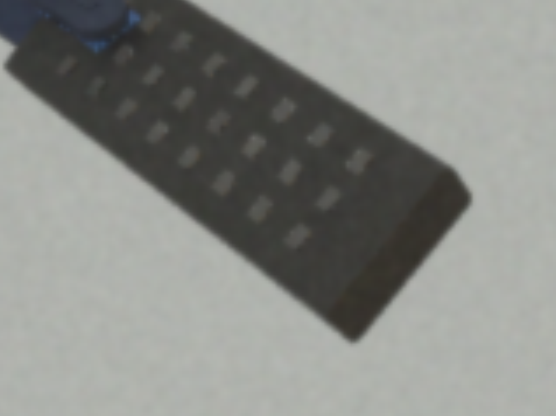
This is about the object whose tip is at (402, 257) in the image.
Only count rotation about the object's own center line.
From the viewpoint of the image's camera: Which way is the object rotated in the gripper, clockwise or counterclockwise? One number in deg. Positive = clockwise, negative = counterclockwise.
-17.8
